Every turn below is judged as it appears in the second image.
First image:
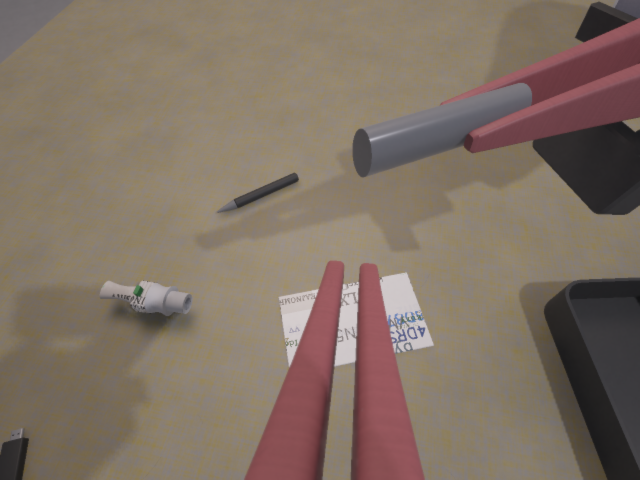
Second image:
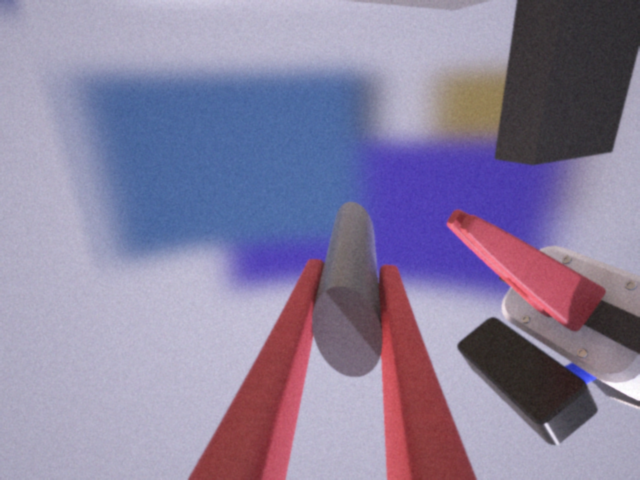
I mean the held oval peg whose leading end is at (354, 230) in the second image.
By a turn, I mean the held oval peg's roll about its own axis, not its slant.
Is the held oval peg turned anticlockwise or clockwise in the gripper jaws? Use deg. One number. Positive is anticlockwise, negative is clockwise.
15
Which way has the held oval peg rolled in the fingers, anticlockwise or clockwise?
anticlockwise
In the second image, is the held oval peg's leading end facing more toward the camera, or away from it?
away
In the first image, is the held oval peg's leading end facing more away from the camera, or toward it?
toward
